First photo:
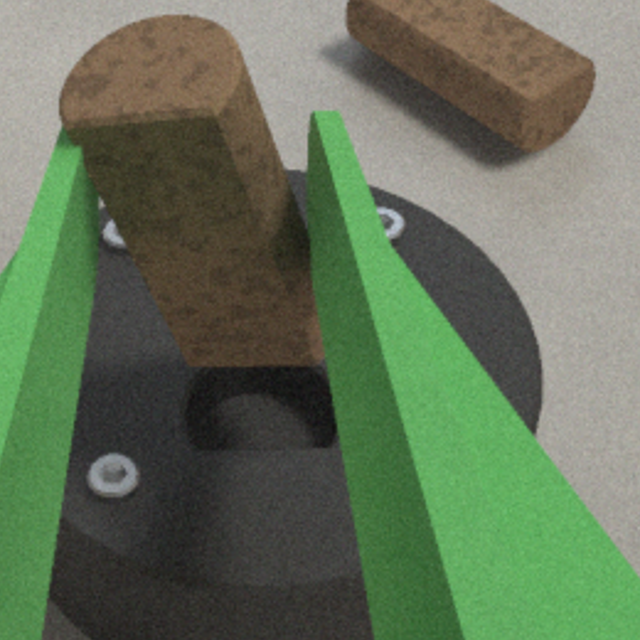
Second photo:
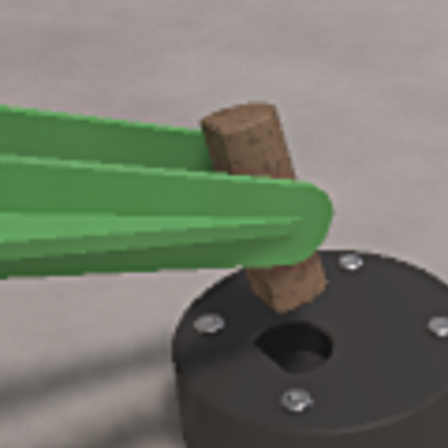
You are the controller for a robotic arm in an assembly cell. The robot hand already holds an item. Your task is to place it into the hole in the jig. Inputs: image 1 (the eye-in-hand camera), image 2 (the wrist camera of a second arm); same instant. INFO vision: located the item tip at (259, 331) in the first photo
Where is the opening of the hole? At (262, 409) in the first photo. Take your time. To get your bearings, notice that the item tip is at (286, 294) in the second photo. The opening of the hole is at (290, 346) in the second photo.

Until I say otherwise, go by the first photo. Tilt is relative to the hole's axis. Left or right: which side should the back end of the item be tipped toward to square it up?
Right
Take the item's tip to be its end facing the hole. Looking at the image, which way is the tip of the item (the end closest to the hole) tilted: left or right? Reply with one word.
right
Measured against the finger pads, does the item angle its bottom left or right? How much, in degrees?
16.0° right
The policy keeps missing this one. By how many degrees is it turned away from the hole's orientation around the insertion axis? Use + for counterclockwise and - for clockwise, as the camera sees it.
-10.6°
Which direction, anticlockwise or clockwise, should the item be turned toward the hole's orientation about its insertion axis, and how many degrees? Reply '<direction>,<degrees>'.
anticlockwise,10.6
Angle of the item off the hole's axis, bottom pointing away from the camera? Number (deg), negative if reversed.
+5.4
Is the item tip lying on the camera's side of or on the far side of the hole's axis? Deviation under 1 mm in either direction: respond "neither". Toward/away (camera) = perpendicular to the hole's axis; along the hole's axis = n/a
neither
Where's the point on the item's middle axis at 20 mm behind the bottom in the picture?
(208, 215)
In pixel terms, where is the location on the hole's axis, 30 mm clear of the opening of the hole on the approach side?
(259, 223)
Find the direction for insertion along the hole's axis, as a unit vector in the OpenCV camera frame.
[0.09, 0.72, 0.69]
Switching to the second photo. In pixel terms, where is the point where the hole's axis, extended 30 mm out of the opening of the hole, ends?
(282, 227)
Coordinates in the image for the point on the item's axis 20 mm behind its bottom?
(260, 207)
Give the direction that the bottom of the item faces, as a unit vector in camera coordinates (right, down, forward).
[0.21, 0.89, 0.40]
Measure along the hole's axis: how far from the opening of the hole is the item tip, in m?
0.0137 m
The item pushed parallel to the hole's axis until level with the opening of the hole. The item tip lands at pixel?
(290, 346)
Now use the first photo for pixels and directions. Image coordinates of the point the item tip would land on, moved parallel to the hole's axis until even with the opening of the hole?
(260, 410)
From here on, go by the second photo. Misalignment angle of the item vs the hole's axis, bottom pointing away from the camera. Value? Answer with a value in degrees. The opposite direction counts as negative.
-9.7
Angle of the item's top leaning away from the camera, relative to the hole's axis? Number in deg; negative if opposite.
+9.7
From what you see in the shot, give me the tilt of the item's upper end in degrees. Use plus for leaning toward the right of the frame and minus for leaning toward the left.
-11.7°
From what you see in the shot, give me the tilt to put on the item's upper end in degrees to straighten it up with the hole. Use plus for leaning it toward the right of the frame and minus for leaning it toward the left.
11.7°
